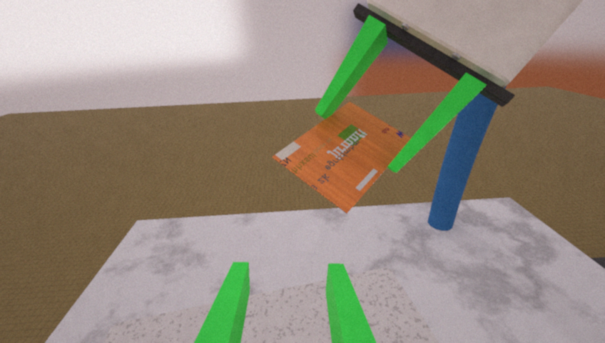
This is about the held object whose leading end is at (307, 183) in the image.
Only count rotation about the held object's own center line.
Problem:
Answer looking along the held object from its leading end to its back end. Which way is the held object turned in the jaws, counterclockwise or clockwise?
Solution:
counterclockwise

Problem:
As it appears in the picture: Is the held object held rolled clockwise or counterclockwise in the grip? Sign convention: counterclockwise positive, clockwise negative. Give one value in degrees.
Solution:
5

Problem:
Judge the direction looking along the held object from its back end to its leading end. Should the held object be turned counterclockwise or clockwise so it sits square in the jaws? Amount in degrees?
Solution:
5° counterclockwise

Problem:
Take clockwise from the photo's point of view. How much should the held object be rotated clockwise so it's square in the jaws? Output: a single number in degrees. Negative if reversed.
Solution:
5
